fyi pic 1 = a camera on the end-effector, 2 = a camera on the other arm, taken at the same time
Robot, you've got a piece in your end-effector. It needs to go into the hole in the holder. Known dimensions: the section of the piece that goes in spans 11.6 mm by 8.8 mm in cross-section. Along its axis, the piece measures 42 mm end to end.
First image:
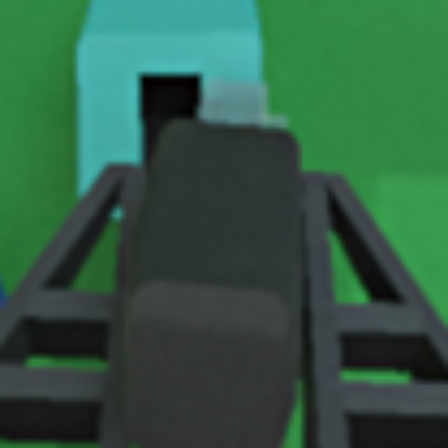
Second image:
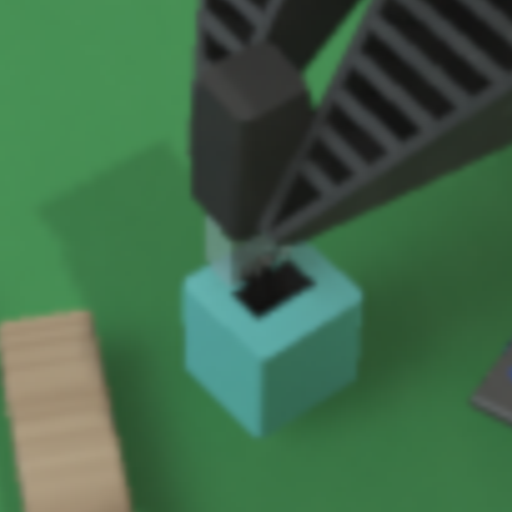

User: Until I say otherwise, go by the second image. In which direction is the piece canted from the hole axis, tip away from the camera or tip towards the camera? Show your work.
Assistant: If it were straight, the piece would be seen about 42° from end-on
It's seen about 36° from end-on
Its tail end leans 42 - 36 = 6° towards the camera, so its tip points away from the camera
Answer: Away
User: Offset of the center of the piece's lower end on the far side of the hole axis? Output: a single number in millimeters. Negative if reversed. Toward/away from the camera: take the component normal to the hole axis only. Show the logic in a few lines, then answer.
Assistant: The second image: tip at x=247, y=257, hole at x=273, y=289
The first image: tip at x=234, y=133, hole at x=170, y=125
Let g be the gap along the axis, d the offset away from the second image's camera, and s the offset to the right in the second image
s ≈ -4.1 mm
In the second image it looks 4.8 mm out along the axis: 0.66 g + 0.75 d + 0.01 s = 4.8
In the first image it looks 7.1 mm across the axis (right is positive): 0.8 d - 0.6 s = 7.1
Solving: g = 0.7 mm, d = 5.8 mm
Answer: 5.8
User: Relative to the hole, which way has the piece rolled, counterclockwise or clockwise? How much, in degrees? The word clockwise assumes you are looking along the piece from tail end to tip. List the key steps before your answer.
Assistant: Across its tip, its midline runs from x=217, y=274 to x=278, y=239
Matched to the hole, that would run from x=218, y=276 to x=276, y=238
So it's rolled about 3° clockwise
Answer: 3 deg clockwise
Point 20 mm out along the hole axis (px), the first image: x=165, y=225
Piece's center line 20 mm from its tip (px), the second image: x=250, y=177
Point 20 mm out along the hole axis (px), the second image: x=276, y=199
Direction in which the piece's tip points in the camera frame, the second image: [-0.05, 0.69, 0.72]
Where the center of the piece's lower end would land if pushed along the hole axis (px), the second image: x=247, y=260
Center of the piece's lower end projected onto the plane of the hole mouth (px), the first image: x=234, y=130
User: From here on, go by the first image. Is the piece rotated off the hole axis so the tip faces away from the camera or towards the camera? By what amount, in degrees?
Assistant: 3 deg away
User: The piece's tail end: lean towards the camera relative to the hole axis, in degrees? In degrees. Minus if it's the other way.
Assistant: 3
